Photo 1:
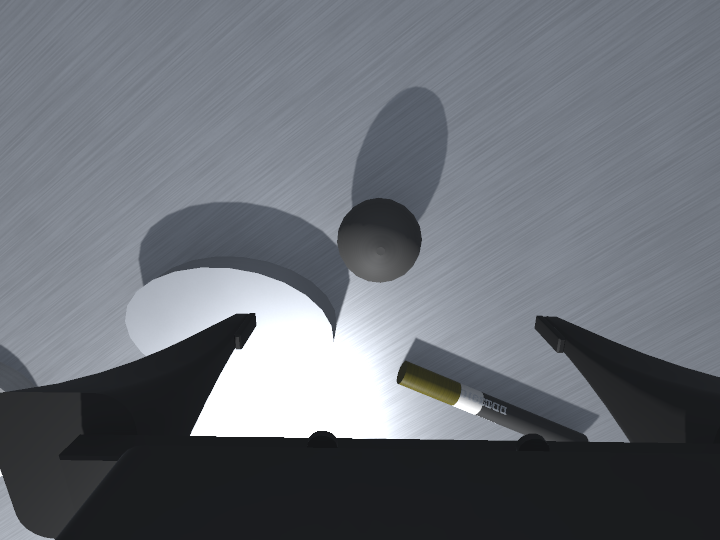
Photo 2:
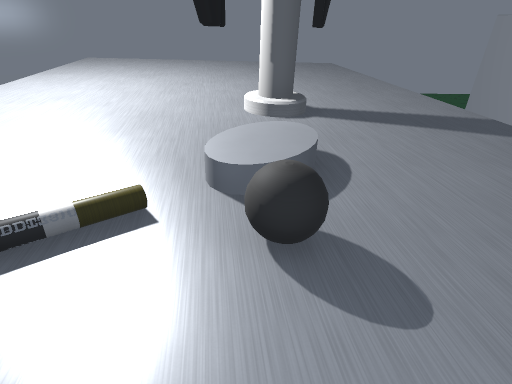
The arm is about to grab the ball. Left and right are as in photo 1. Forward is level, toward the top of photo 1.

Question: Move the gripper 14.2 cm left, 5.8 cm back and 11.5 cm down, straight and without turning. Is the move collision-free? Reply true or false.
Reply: false
